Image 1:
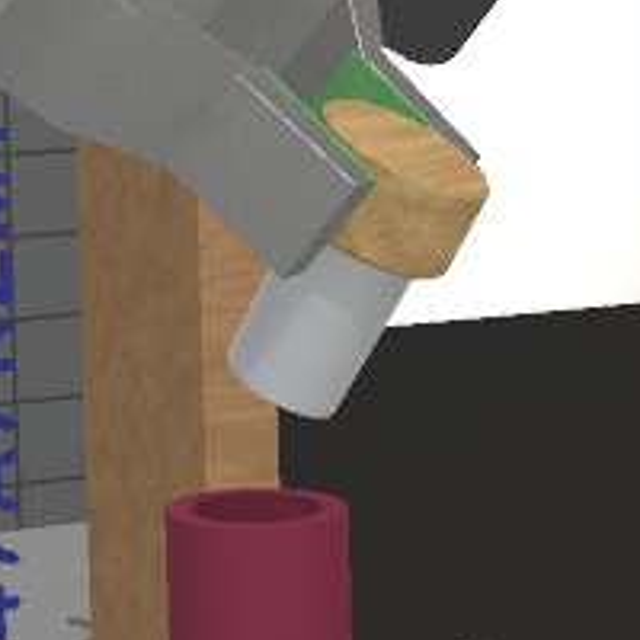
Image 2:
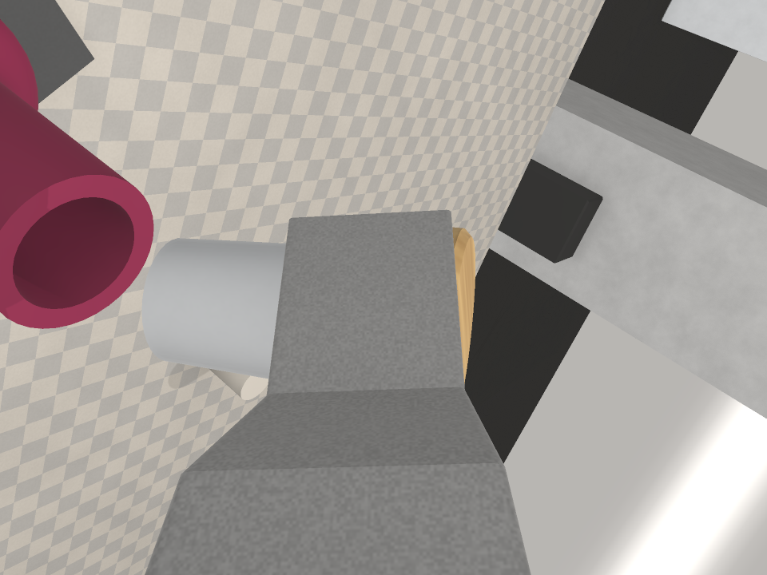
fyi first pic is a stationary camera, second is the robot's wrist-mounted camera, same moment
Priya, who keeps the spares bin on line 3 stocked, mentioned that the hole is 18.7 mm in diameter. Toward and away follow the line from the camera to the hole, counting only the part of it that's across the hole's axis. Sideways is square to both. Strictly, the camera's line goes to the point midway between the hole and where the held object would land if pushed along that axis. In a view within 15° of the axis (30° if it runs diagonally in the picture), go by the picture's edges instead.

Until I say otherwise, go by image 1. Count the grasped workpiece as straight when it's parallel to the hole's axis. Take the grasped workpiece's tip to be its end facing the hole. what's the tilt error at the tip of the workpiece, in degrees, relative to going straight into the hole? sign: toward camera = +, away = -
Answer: -13°
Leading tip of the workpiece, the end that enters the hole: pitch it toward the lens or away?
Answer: Toward the lens
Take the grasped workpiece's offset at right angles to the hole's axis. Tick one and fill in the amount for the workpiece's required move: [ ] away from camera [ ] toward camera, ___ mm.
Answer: Away from camera, 2.0 mm
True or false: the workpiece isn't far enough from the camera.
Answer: True
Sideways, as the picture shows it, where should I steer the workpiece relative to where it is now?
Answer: Further left
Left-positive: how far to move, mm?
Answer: 3.9 mm
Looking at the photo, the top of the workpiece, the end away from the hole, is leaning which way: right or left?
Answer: right
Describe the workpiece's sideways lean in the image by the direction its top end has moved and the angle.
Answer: Right, 28°
